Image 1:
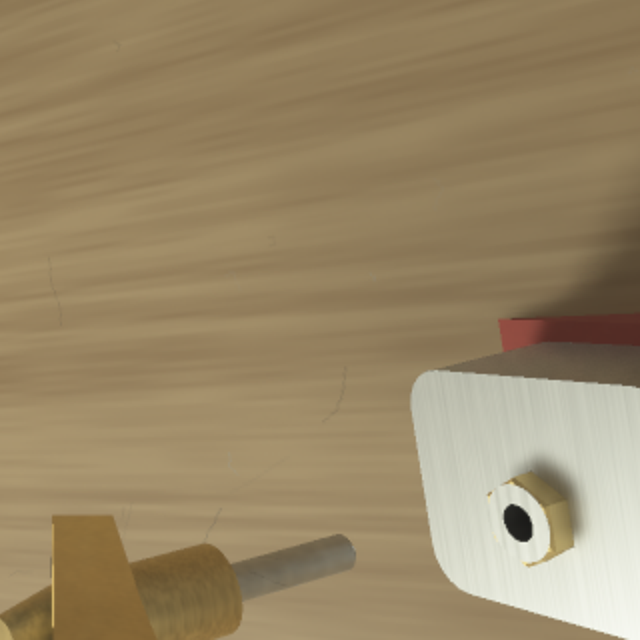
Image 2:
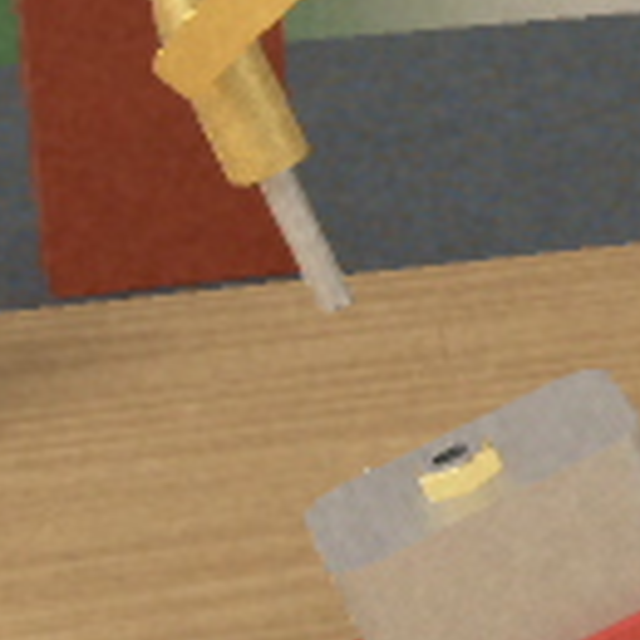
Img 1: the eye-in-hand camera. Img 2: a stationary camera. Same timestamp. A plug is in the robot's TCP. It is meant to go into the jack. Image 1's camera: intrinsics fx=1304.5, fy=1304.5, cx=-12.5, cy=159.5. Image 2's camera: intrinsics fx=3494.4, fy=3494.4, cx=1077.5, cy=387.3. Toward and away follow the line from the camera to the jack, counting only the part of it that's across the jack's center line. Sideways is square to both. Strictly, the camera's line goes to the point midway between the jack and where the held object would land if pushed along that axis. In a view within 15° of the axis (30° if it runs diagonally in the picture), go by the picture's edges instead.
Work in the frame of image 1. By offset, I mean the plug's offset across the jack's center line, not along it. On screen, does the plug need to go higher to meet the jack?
No
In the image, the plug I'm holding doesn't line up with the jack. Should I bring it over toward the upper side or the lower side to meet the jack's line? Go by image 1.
lower
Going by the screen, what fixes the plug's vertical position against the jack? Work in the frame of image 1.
Bring it lower
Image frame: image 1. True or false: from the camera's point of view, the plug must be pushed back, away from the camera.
False
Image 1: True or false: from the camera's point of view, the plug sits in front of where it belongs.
False
